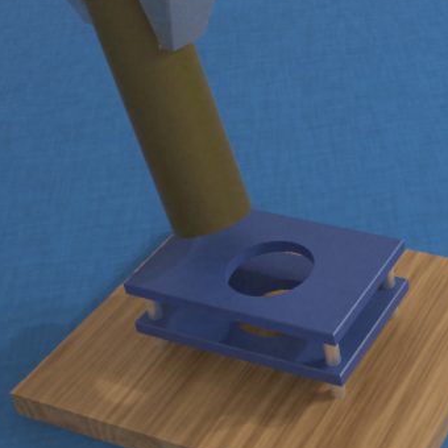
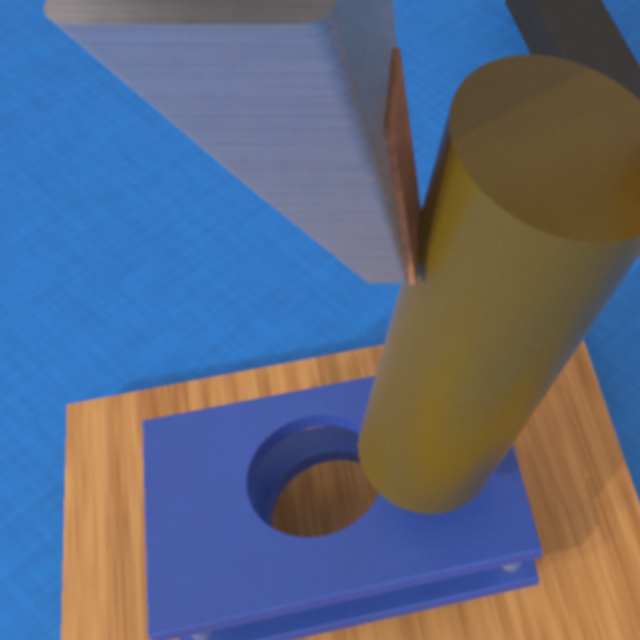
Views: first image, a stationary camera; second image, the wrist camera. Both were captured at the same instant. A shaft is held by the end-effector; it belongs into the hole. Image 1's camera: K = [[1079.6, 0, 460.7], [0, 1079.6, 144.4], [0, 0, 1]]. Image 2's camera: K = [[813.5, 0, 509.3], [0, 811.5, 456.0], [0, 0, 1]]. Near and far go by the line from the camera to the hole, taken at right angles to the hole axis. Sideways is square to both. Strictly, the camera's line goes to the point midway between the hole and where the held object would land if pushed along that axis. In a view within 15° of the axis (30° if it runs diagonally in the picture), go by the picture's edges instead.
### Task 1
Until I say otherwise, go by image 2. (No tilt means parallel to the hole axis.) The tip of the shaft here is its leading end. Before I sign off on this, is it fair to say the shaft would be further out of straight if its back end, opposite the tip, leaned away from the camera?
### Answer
No
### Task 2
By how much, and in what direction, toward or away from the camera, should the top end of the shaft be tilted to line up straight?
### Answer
9° away from the camera
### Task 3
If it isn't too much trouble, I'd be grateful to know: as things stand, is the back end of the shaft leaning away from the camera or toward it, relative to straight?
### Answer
Toward
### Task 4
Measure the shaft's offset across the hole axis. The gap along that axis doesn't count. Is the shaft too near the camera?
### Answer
Yes
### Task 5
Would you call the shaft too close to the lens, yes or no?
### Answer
Yes
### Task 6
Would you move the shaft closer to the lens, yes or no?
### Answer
No
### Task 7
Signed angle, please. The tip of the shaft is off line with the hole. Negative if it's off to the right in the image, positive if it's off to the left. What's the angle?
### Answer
14°
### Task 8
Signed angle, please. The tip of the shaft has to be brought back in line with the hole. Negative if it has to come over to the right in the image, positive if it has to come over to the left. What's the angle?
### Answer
-14°
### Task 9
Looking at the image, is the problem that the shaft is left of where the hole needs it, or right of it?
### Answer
It's right of it.
